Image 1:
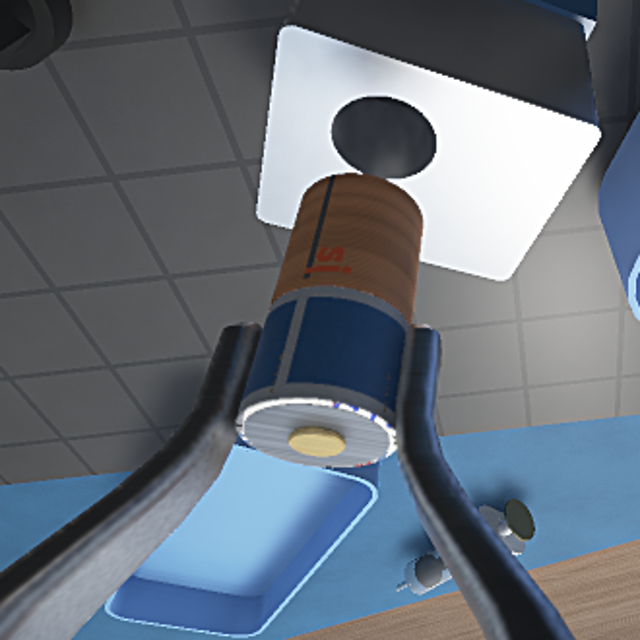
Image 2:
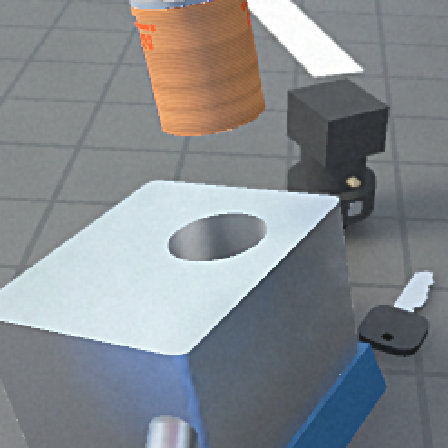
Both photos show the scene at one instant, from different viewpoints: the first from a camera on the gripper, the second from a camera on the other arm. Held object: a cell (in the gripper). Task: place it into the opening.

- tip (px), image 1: (362, 217)
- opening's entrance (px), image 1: (384, 140)
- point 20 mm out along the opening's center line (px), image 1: (373, 195)
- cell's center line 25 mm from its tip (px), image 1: (343, 312)
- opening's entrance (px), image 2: (217, 236)
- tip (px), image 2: (212, 116)
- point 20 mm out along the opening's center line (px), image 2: (201, 165)
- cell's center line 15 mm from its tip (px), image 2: (199, 54)
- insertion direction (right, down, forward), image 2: [0.16, 0.82, 0.54]
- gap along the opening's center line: 32 mm
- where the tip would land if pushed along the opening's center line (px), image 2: (236, 234)
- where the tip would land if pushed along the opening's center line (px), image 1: (381, 123)
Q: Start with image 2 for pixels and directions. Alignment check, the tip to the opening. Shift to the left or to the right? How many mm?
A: left, 5 mm
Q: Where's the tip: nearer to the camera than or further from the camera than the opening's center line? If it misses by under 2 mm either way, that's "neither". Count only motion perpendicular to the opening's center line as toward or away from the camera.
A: neither
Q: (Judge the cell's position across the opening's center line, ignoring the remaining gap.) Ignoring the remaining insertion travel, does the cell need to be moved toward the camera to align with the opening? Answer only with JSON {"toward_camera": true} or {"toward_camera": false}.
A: {"toward_camera": false}
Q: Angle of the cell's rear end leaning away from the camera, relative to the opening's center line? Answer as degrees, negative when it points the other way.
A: 0
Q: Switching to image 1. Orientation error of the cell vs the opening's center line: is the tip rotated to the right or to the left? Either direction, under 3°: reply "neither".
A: neither
